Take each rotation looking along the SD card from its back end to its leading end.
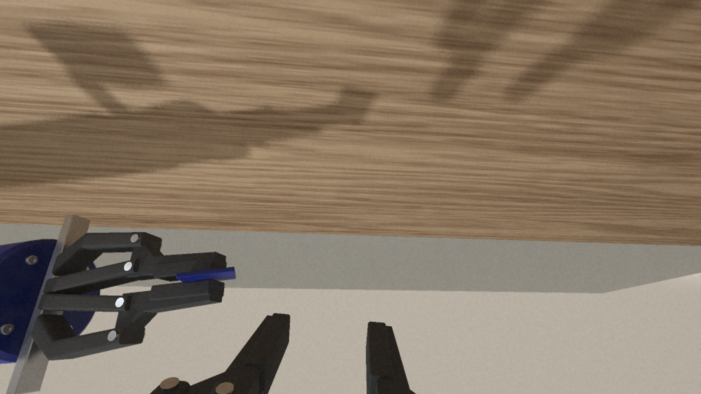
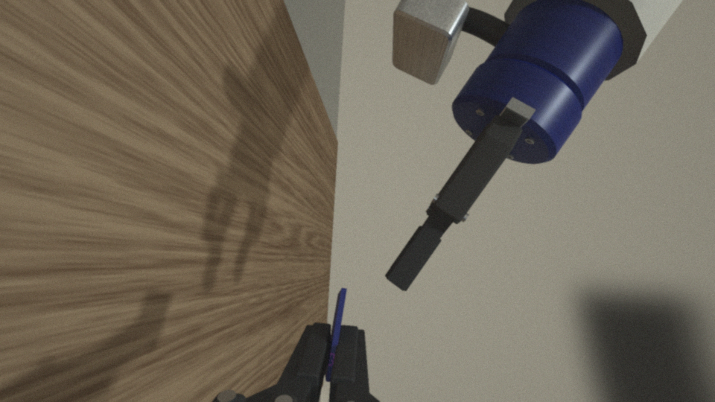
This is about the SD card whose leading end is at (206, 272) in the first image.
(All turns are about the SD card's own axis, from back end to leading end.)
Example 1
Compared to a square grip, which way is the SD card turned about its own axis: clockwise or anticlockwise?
Clockwise
